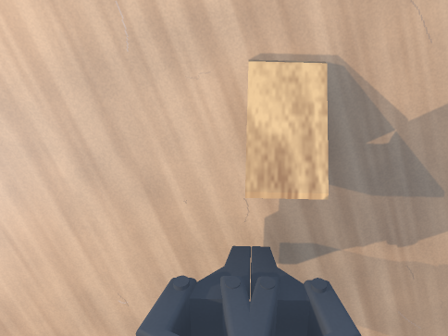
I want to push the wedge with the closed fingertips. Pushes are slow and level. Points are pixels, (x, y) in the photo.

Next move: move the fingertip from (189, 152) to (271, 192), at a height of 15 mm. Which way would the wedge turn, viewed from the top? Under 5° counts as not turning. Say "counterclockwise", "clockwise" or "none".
counterclockwise
